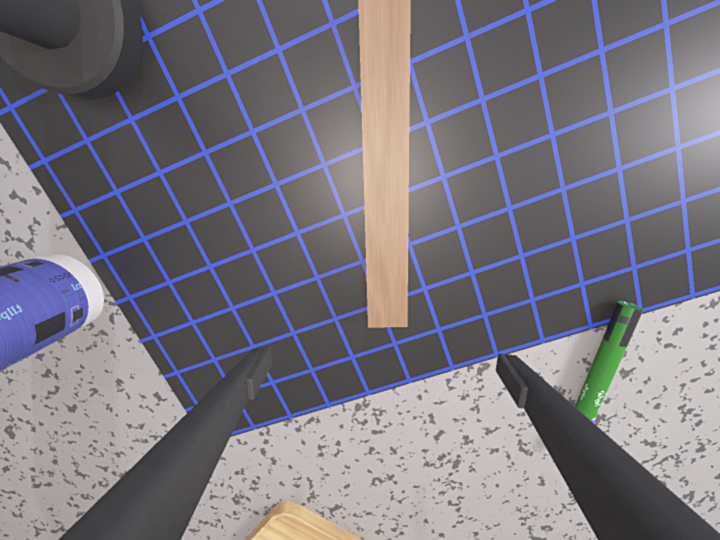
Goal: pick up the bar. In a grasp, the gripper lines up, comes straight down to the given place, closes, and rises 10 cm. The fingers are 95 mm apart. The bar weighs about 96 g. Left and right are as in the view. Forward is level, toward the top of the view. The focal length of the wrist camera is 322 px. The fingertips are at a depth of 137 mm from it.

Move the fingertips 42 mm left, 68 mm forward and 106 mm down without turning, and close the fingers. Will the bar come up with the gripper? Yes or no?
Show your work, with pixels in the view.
Open fingertips: (248, 181) and (387, 183)
Their height above the table: 14 mm
Way in: a finger hits the bar at (391, 177).
Answer: No
